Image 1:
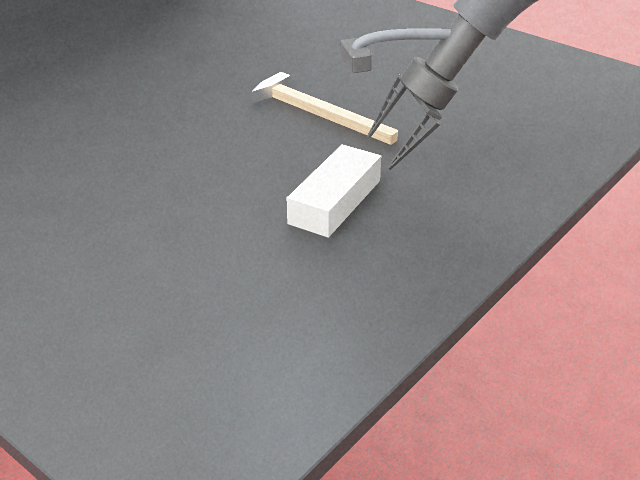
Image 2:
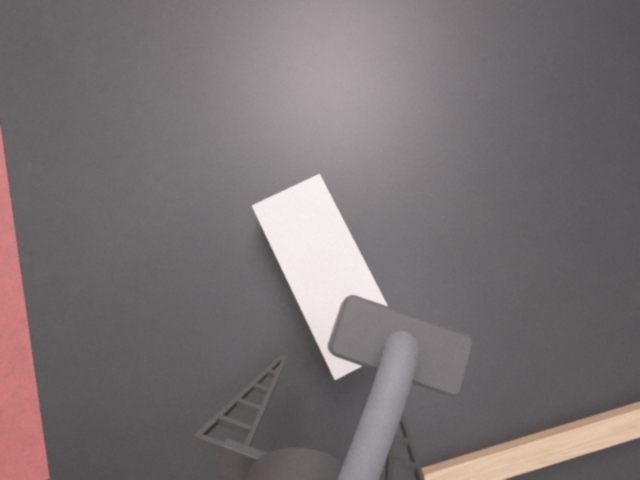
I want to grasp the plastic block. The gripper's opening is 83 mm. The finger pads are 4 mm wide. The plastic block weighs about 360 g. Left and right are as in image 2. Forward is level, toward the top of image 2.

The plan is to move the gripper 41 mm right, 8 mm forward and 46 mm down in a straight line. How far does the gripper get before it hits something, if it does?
About 38 mm
